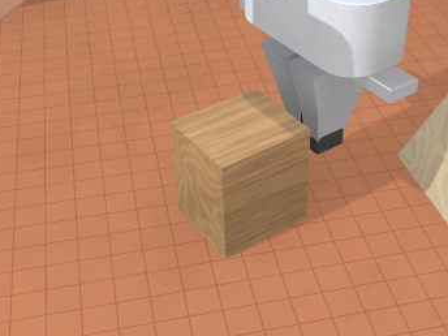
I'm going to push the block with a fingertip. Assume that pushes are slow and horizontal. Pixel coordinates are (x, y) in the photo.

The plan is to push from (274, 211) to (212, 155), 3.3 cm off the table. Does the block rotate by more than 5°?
Yes.
